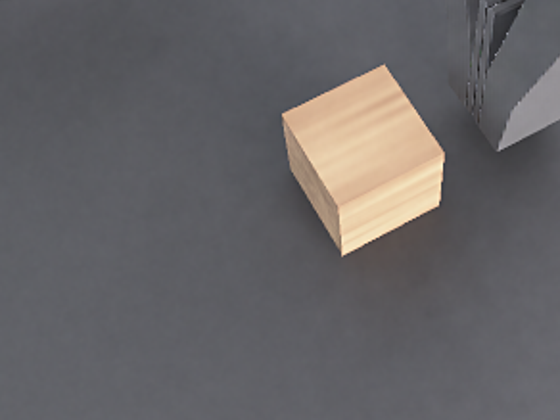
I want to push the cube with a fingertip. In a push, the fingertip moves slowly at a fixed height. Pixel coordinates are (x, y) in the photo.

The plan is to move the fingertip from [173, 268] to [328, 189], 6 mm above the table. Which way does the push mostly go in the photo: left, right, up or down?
right

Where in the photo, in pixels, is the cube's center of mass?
[363, 161]

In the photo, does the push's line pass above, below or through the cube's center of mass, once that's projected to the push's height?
Through it

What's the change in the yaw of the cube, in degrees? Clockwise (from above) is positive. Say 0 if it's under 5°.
0
